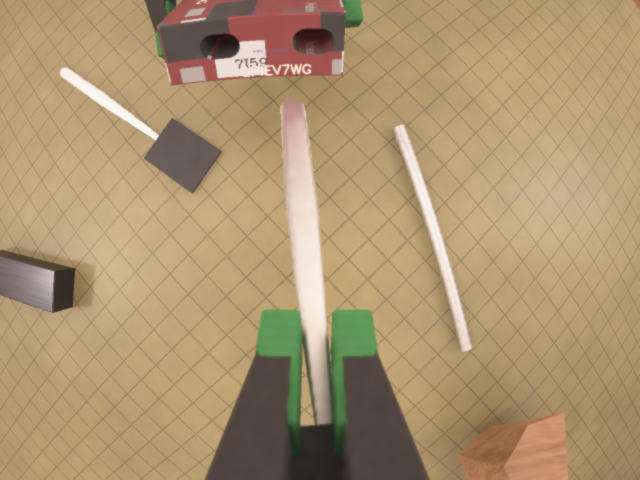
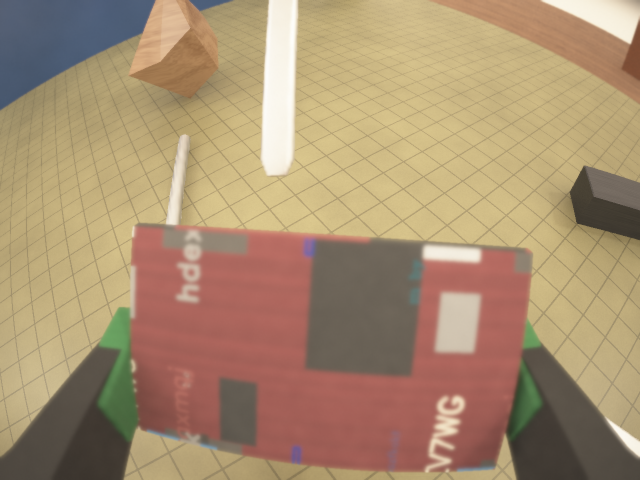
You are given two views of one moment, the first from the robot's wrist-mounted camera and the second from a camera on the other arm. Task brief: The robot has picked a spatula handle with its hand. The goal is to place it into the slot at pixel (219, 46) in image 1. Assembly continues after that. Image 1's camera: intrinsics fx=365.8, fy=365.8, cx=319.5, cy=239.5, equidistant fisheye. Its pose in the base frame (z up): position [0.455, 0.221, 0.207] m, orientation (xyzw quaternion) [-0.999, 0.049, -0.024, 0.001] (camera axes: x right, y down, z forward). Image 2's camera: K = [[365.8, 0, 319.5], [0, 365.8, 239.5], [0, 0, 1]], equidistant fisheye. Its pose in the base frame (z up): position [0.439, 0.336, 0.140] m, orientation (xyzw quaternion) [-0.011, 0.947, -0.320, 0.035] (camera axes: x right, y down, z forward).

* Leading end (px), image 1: (292, 101)
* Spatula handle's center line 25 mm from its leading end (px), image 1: (295, 142)
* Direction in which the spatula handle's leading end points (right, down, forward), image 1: [-0.10, -0.80, 0.60]
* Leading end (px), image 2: (277, 175)
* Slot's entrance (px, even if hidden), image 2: (391, 240)
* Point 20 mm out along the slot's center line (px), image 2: (396, 135)
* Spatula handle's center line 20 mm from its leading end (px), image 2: (279, 99)
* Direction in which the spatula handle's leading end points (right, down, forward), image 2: [0.00, 1.00, -0.01]
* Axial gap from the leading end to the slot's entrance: 14.1 mm
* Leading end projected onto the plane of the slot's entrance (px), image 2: (272, 233)
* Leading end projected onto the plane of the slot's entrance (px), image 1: (292, 83)
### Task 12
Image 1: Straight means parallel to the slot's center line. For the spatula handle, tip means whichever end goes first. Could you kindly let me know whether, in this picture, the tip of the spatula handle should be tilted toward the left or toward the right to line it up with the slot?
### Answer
The tip should be tilted toward the right.
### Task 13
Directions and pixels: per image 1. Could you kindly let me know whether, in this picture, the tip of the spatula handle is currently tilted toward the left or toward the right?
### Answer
The tip is tilted toward the left.
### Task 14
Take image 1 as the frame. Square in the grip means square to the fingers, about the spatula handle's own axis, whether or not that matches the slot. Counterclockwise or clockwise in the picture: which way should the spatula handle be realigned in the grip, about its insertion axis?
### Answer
counterclockwise
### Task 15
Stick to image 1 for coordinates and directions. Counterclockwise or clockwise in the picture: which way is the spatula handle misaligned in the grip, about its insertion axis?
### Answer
clockwise
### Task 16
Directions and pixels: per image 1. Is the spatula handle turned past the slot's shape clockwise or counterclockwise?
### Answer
clockwise
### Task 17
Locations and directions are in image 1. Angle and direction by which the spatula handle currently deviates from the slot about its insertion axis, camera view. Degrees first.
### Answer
6° clockwise
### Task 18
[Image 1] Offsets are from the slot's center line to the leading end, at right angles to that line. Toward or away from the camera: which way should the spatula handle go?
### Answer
Toward the camera
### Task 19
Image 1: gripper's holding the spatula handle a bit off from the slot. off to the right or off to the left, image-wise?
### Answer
to the right
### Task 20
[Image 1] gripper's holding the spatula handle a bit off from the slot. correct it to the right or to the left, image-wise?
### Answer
to the left
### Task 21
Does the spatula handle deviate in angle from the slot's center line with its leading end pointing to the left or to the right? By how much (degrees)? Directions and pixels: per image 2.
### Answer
4° right
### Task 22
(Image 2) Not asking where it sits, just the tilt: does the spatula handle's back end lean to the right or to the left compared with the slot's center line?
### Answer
Left
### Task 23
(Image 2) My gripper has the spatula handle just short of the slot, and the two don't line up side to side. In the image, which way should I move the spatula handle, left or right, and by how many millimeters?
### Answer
Right, 24.8 mm
